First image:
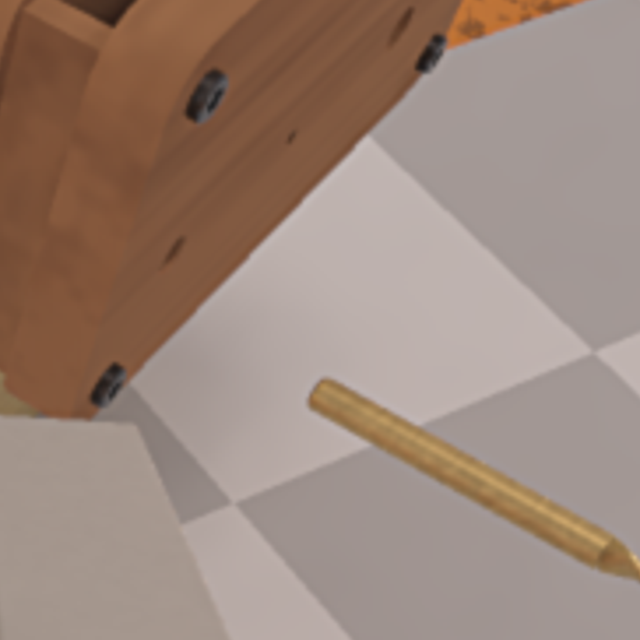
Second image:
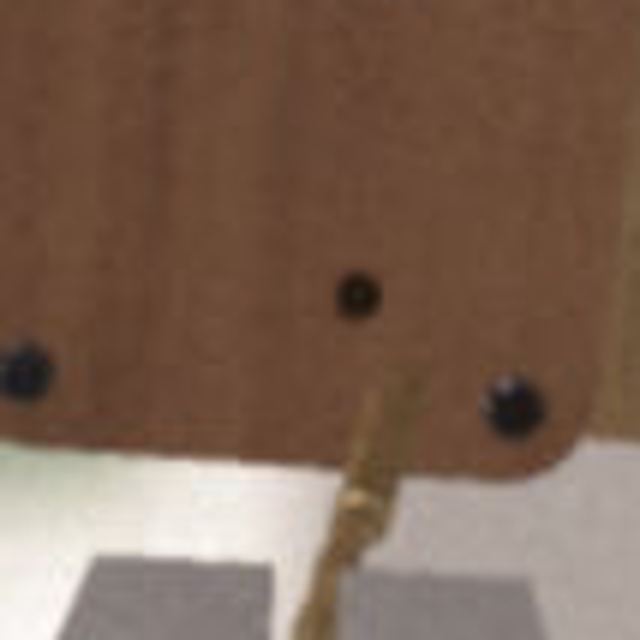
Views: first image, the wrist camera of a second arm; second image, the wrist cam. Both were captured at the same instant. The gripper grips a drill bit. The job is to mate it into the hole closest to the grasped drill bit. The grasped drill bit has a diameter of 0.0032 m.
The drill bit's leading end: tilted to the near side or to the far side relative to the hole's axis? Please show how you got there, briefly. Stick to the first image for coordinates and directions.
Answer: If it were straight, the drill bit would be seen about 81° from end-on
It's seen about 75° from end-on
Its back end leans 81 - 75 = 6° to the near side, so its leading end points to the far side
=> Far side
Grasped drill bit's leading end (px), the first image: [316, 391]
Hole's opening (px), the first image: [173, 255]
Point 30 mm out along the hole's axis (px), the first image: [483, 430]
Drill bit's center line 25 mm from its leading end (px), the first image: [587, 543]
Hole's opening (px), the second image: [359, 298]
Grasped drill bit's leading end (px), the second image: [400, 390]
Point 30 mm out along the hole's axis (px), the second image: [359, 383]
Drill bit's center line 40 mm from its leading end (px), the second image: [331, 610]
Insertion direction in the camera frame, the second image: [0.11, -0.32, 0.94]
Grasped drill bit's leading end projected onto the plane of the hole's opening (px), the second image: [396, 342]
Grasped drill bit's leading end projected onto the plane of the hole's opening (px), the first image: [148, 294]
